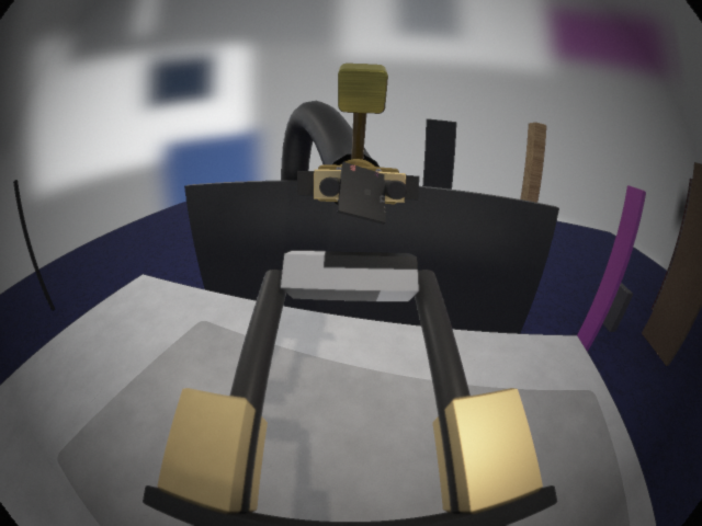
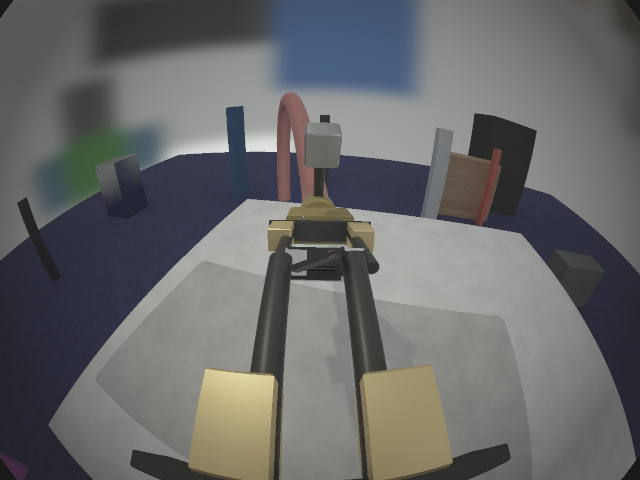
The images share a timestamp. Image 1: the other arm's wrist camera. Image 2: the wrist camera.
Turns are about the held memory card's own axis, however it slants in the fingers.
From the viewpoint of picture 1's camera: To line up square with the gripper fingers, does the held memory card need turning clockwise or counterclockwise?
Counterclockwise
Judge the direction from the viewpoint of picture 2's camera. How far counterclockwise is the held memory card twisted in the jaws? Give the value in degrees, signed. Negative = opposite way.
19
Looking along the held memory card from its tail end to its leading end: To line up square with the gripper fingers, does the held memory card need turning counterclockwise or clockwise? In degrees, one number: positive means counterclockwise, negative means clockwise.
-19
